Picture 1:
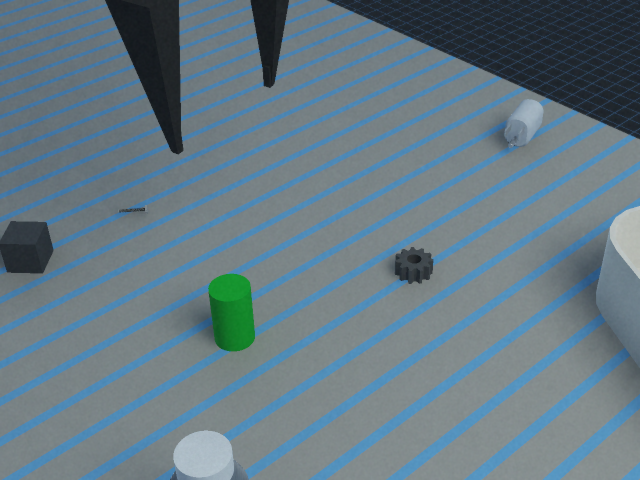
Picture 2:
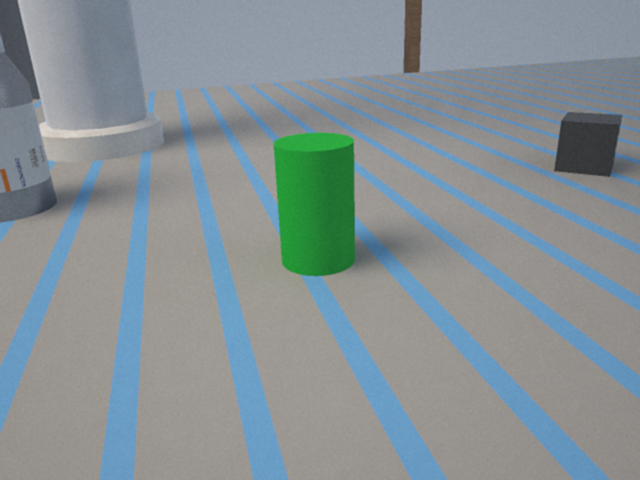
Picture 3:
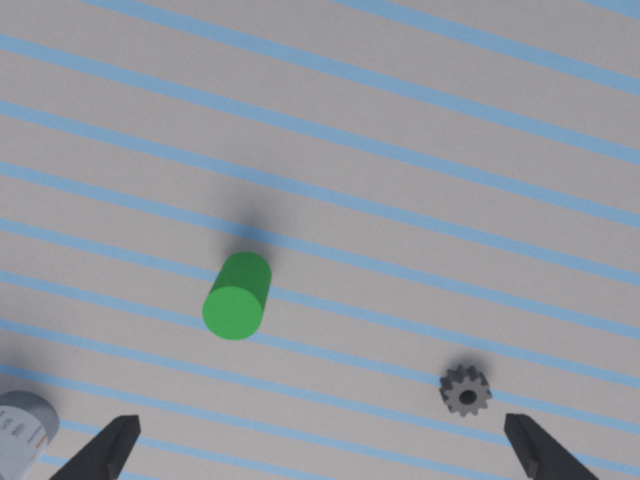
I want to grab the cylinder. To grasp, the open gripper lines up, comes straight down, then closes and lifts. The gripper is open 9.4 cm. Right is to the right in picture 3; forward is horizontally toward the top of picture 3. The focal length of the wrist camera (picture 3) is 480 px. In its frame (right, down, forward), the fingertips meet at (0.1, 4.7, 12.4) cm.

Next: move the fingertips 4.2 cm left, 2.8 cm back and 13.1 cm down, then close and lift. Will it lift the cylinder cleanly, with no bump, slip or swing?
Yes
